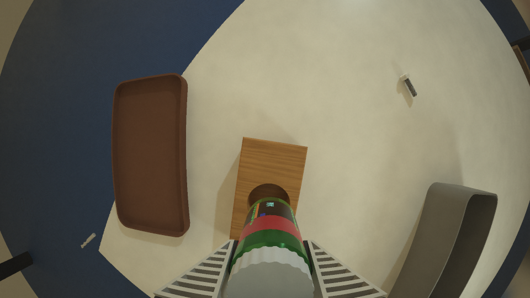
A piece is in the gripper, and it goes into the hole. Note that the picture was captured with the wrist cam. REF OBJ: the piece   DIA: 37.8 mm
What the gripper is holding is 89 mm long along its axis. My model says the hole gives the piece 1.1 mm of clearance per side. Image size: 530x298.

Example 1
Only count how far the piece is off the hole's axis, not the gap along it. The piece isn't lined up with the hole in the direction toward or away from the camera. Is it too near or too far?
Too far
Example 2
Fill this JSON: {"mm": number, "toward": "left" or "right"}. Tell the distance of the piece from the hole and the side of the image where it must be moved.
{"mm": 2.3, "toward": "left"}
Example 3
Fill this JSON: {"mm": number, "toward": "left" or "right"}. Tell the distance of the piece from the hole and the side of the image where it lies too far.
{"mm": 2.3, "toward": "right"}
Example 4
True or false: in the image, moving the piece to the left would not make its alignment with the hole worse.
True
